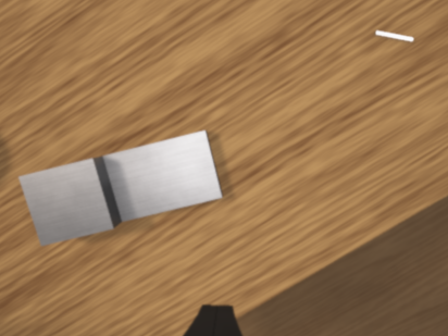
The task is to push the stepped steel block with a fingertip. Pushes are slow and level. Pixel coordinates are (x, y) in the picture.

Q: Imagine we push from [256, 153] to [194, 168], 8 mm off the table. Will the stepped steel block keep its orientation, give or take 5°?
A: Yes
